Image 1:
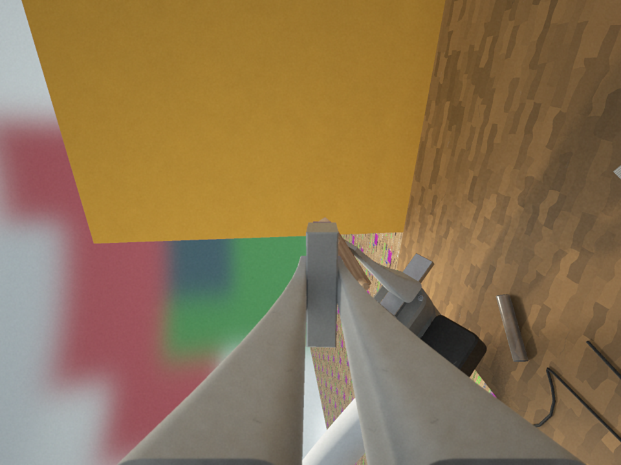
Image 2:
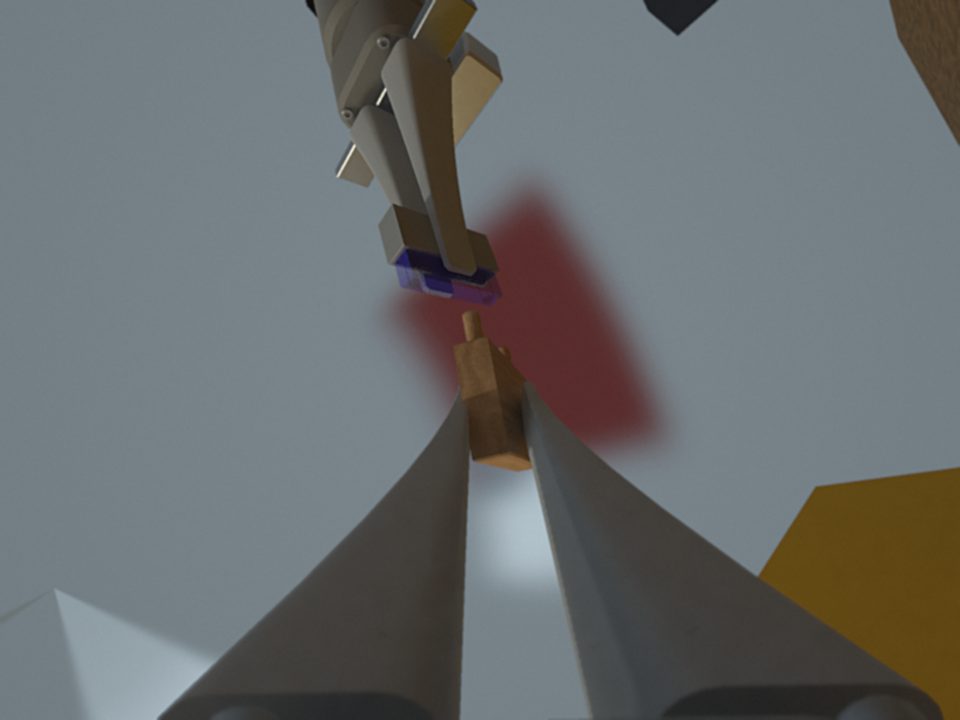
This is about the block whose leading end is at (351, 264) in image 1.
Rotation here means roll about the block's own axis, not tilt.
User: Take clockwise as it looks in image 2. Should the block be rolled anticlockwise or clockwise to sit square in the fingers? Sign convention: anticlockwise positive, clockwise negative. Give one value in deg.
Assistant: -18
